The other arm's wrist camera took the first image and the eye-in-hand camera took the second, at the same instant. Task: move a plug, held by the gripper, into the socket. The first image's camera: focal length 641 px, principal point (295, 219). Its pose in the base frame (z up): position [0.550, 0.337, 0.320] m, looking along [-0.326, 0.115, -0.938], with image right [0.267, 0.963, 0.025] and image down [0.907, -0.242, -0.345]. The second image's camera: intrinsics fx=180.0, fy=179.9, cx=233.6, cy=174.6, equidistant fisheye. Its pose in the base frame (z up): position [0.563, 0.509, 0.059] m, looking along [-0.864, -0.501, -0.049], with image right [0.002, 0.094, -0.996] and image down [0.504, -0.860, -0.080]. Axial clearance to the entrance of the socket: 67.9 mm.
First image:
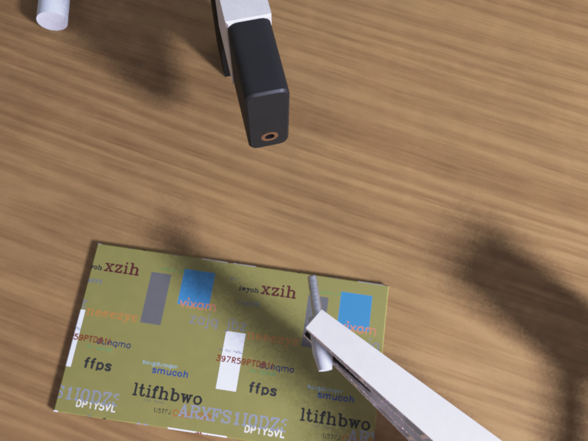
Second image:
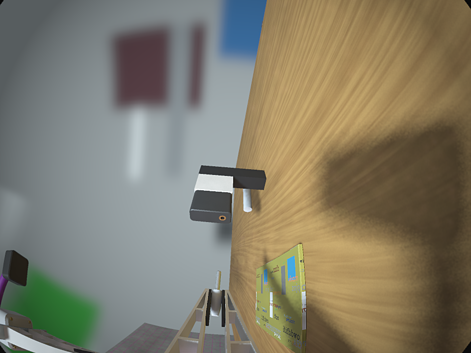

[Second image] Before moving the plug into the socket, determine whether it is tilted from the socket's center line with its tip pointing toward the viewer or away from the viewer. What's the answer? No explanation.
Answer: toward
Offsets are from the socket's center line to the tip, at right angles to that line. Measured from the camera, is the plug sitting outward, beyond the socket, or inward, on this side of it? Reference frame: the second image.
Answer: Inward
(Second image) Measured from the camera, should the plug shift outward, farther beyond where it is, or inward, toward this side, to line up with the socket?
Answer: Outward
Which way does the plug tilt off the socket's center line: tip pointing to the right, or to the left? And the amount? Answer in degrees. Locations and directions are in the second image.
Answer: 2 degrees right
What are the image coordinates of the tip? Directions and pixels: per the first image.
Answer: (312, 275)
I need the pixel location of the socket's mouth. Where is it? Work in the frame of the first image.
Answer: (269, 136)
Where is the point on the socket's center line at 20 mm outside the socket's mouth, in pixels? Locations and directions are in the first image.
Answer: (279, 175)
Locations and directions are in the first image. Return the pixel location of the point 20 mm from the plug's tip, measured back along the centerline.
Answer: (318, 322)
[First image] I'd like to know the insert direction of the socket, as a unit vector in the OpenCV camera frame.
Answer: [-0.23, -0.92, 0.33]
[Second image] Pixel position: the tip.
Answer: (218, 271)
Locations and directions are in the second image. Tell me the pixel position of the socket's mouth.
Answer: (222, 218)
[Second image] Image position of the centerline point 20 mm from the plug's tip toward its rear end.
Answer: (216, 293)
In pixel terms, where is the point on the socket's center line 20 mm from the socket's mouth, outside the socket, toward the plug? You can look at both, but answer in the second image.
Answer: (221, 231)
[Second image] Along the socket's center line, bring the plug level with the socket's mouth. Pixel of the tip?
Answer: (222, 216)
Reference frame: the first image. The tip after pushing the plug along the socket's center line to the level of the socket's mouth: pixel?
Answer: (276, 135)
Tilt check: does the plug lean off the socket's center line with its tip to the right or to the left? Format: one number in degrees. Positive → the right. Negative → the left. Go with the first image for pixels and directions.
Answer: +6
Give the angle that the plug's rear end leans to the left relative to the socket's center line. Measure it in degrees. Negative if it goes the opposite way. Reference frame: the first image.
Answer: +6
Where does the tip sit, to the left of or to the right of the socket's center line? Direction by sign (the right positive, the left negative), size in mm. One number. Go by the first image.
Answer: +3
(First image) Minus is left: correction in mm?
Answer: -3 mm
